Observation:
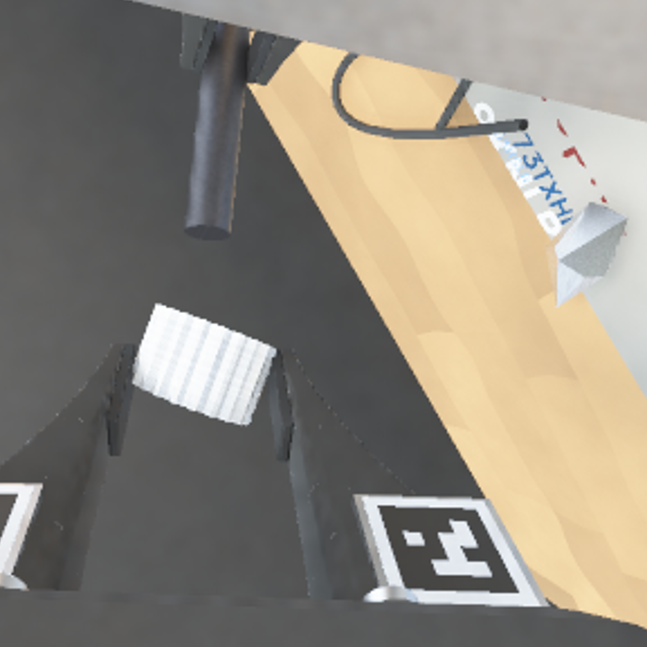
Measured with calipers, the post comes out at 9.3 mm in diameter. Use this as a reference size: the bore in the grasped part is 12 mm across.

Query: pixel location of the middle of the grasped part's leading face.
(216, 327)
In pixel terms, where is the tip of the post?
(207, 233)
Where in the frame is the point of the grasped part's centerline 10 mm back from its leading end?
(198, 375)
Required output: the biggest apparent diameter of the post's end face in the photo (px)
46
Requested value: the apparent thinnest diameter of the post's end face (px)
15
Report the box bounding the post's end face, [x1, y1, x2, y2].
[184, 225, 230, 240]
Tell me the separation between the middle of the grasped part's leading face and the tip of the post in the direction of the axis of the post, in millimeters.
19
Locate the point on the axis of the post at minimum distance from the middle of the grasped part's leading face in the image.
(197, 325)
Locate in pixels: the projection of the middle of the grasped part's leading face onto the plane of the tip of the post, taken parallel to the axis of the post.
(226, 234)
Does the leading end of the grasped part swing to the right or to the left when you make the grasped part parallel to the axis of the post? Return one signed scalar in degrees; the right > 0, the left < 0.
-15
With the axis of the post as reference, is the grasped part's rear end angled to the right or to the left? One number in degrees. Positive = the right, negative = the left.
-15
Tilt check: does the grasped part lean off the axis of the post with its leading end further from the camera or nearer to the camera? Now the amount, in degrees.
8 degrees nearer
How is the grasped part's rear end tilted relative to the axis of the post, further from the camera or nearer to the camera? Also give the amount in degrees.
8 degrees further
